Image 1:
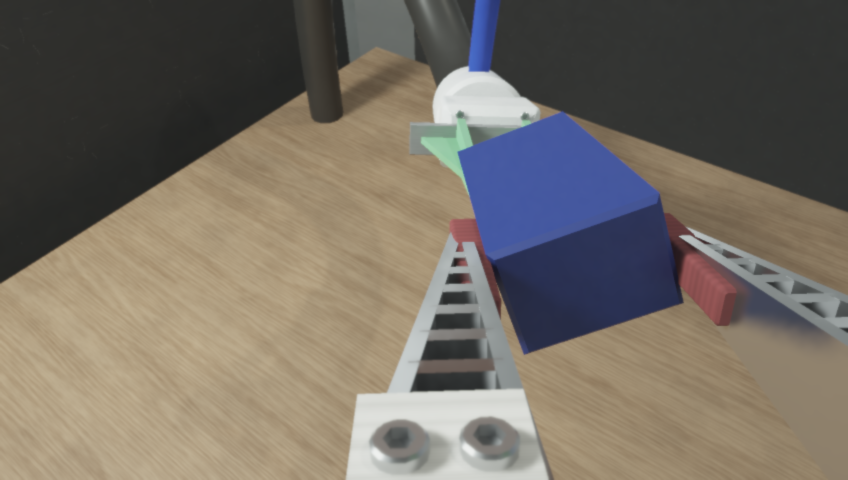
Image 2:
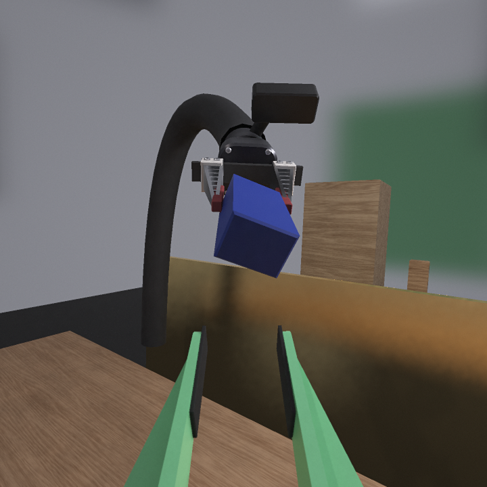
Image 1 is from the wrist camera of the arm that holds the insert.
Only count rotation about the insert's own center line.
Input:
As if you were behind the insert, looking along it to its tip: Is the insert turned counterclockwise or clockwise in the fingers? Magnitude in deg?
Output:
Counterclockwise, 20 degrees
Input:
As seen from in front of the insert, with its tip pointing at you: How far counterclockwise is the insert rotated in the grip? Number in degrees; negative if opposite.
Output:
-20
